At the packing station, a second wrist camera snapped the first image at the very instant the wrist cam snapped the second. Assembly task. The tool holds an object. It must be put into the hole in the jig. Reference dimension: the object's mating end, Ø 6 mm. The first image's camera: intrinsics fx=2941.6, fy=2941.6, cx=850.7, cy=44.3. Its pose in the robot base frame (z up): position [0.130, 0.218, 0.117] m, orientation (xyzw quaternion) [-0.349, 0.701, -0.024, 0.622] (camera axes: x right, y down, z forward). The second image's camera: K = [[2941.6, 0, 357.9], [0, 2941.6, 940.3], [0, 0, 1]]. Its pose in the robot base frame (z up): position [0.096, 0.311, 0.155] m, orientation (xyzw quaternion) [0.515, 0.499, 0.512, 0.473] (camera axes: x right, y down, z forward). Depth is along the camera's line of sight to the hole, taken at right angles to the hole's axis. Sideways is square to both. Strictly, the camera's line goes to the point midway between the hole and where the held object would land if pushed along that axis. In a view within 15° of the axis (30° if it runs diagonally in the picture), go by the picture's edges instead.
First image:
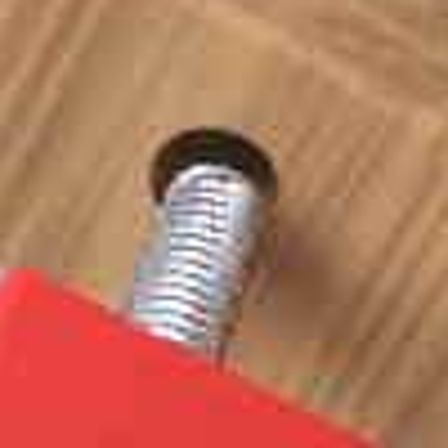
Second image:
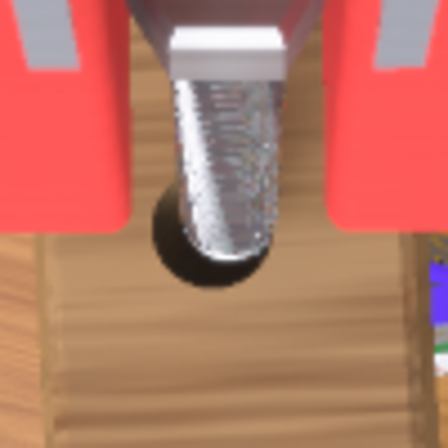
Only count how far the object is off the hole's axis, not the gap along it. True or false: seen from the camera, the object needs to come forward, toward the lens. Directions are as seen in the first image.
True
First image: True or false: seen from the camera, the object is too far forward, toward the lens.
False
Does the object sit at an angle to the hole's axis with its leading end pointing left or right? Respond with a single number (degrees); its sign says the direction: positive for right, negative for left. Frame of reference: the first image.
-2
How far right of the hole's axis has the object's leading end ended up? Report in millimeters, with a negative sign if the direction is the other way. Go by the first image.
0.6
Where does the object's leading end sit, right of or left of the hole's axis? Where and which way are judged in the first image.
right
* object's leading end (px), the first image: (217, 207)
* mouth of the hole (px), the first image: (214, 184)
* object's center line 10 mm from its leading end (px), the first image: (182, 307)
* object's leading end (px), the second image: (229, 214)
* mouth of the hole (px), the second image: (212, 228)
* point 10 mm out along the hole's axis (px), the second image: (207, 181)
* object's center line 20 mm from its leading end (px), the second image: (227, 99)
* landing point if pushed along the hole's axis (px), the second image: (229, 215)
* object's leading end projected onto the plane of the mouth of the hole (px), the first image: (218, 204)
